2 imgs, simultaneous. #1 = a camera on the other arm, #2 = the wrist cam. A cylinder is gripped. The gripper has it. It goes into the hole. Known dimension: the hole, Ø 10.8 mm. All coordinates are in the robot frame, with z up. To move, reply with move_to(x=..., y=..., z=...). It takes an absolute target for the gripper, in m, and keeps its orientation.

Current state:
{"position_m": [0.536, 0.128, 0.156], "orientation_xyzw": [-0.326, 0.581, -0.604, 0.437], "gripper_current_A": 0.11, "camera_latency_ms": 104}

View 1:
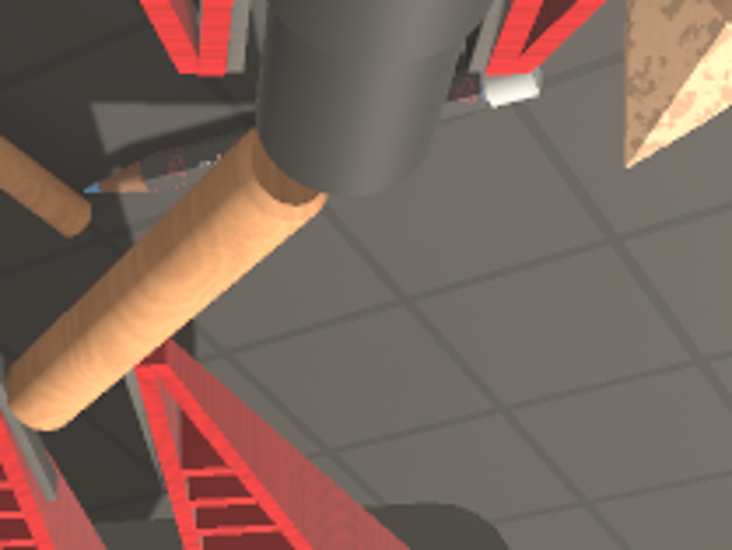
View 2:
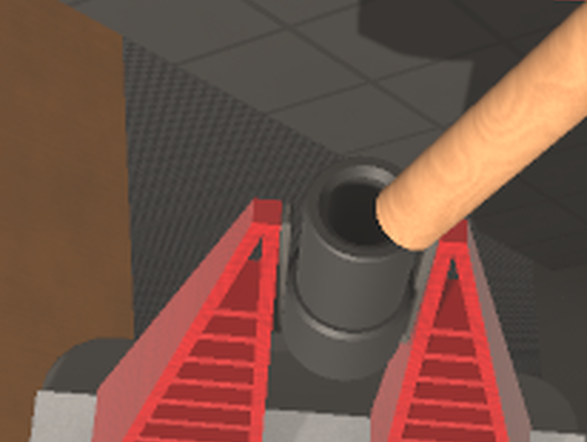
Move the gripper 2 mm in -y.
move_to(x=0.536, y=0.126, z=0.156)
